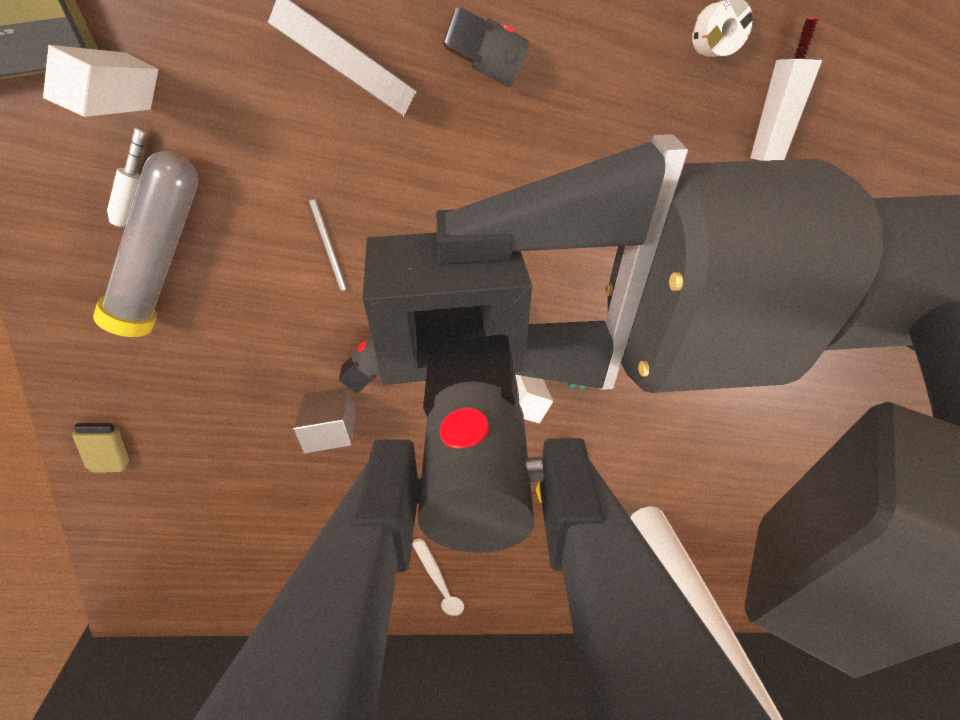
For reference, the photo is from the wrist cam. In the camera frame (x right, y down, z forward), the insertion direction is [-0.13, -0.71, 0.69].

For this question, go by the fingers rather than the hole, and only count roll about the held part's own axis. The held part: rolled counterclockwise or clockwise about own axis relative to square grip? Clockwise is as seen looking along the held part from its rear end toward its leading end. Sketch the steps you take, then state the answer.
Across its leading end, its midline runs from (445, 366) to (507, 357)
Square in the fingers, that would run from (444, 362) to (507, 361)
So it's rolled about 10° counterclockwise
Answer: counterclockwise

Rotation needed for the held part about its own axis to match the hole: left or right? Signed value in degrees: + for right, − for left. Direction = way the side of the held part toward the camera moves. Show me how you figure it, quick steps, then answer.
Across its leading end, its midline runs from (445, 366) to (507, 357)
Matched to the hole, that would run from (444, 362) to (507, 361)
So it's rolled about 10° left
Answer: +10

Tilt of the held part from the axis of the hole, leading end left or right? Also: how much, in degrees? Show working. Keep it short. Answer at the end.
Leading end at (475, 362)
30 mm back along its center line: (476, 454)
If it were straight, that would be at (492, 455)
The difference has a component of 15.6 px left
At about 4.37 px/mm, that's 15.6 / 4.37 = 3.6 mm
Its rear end leans asin(3.6 / 30) = 7° that way, so its leading end points right
Answer: 7° right

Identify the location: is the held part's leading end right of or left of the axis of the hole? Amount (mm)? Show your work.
Leading end at (475, 362), hole at (453, 340)
Gap along the axis ≈ 9.5 mm
Pushed straight in, it lands at (471, 338)
Its miss has a component of 18.5 px right
Scale that way ≈ 3.48 px/mm
Offset = 18.5 / 3.48 = 5.3 mm
Answer: 5.3 mm right

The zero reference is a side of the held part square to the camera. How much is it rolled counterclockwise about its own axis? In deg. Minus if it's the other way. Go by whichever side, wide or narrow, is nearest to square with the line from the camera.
+11

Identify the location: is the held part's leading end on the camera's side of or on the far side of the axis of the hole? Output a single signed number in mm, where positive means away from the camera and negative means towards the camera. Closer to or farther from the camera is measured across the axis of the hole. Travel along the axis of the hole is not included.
+0.4

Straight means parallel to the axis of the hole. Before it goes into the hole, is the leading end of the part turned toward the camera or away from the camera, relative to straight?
away

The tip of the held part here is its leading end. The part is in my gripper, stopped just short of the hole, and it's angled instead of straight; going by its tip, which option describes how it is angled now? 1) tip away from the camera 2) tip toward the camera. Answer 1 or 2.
1
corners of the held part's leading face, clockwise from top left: (437, 343), (502, 334), (511, 379), (452, 387)
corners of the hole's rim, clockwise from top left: (410, 313), (492, 306), (491, 363), (418, 370)
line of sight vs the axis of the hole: 44°
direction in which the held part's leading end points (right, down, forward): [-0.01, -0.70, 0.72]
